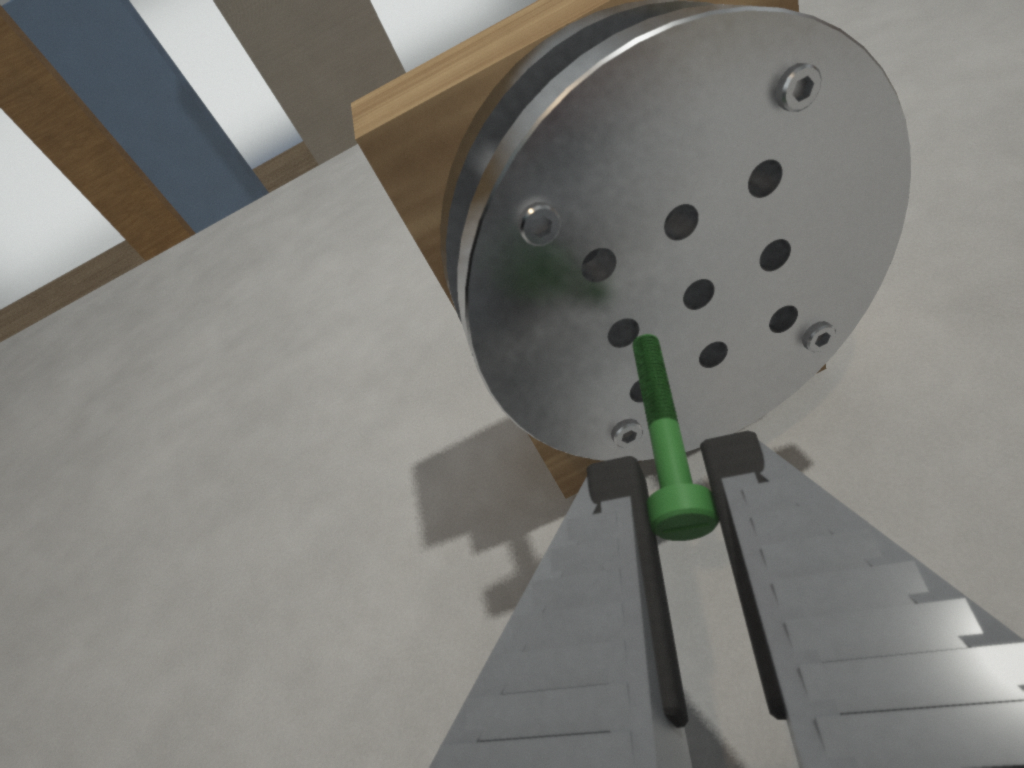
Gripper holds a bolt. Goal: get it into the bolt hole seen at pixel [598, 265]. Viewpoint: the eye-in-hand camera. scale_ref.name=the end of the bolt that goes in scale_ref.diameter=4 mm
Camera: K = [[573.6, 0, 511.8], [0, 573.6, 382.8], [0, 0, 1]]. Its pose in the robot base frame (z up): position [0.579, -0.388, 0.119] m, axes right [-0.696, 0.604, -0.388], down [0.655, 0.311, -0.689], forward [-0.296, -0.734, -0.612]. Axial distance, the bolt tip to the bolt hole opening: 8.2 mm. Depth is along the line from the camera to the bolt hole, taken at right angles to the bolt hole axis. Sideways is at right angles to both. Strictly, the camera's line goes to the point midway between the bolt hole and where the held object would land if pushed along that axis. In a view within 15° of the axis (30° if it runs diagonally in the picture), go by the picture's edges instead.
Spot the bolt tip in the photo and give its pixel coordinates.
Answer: (645, 342)

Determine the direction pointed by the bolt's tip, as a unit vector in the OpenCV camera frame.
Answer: [0.00, -0.75, 0.66]

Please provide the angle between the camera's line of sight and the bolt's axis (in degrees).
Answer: 46°

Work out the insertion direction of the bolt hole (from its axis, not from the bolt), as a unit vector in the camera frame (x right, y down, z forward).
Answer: [-0.24, -0.56, 0.79]

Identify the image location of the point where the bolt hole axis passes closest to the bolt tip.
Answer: (621, 289)

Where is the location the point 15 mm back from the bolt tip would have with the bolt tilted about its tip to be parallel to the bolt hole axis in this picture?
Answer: (696, 403)

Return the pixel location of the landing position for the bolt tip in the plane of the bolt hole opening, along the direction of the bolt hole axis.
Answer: (623, 316)

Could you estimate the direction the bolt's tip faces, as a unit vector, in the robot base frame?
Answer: [-0.69, -0.72, 0.12]

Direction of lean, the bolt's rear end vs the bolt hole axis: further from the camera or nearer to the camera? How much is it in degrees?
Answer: further, 1°

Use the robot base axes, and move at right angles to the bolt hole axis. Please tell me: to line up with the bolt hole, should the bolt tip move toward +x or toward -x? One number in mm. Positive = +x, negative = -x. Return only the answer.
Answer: 0.8

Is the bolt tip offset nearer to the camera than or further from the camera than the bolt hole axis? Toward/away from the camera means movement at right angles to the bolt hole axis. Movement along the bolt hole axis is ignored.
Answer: further

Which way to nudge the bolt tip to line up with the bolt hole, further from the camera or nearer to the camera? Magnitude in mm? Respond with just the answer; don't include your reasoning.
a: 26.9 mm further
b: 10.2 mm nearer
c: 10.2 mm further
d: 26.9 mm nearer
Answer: b

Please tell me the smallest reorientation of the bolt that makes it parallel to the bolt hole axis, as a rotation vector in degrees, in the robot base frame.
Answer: [6, -3, 18]

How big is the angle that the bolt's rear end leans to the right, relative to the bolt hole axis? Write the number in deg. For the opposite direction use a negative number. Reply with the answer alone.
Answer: -19

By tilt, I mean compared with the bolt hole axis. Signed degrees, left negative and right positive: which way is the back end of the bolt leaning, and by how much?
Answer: -19°
